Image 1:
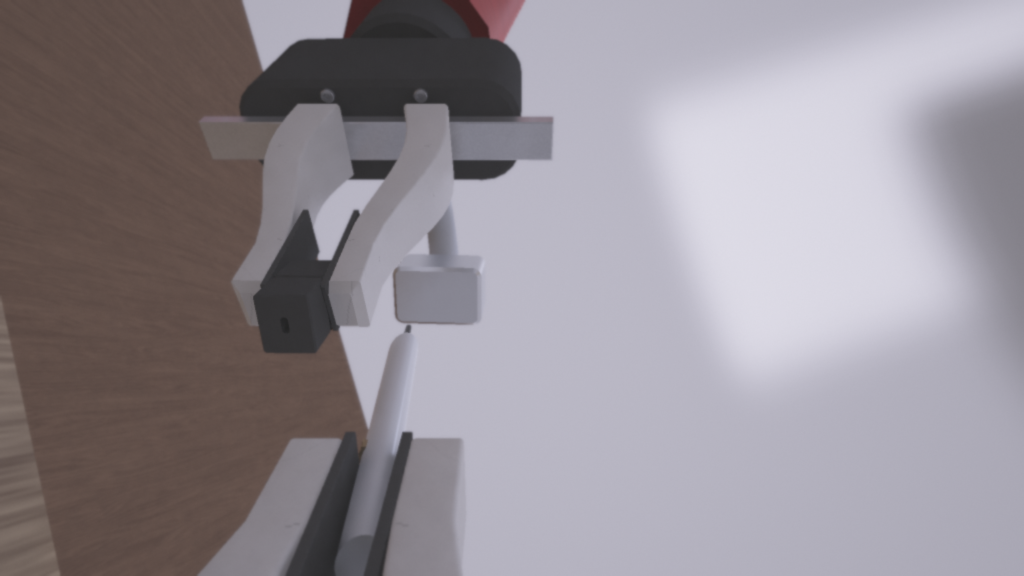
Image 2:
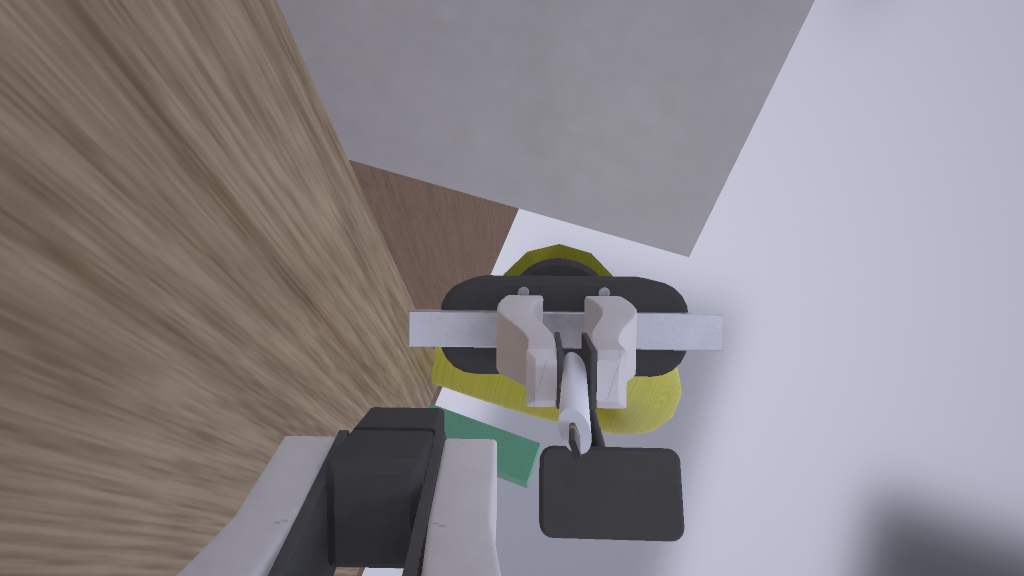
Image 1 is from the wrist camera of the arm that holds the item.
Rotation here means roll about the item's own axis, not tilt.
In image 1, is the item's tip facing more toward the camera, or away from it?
Away
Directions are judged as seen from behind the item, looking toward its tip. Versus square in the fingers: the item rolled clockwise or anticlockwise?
Clockwise
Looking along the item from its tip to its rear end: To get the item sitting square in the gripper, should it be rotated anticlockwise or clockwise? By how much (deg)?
Clockwise, 21°
